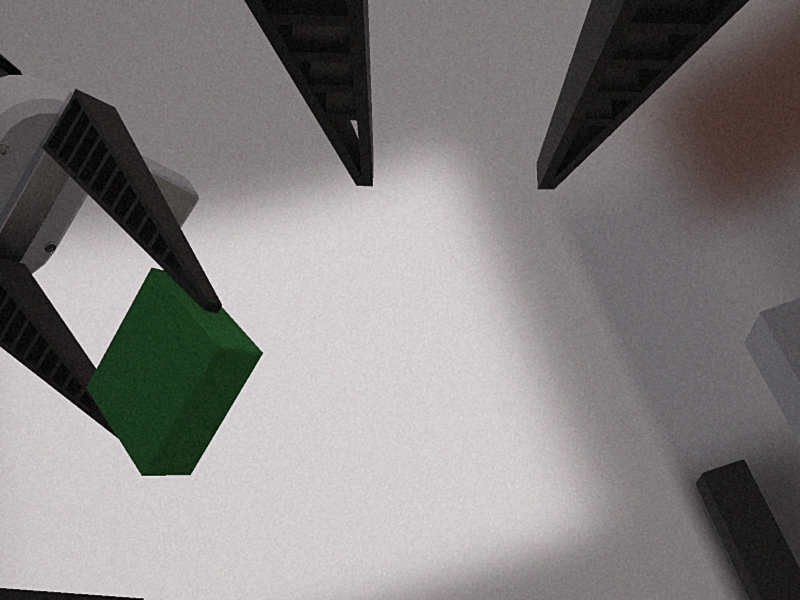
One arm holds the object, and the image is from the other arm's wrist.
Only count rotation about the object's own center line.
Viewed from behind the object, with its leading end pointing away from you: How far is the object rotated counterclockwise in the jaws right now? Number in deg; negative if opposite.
-3.3

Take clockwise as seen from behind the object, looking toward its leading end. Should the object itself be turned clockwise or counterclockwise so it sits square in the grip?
Counterclockwise

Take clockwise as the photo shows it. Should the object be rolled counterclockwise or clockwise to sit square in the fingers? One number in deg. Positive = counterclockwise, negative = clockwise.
-3.3

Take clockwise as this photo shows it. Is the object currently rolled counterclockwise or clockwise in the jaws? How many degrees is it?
Counterclockwise, 3.3 degrees
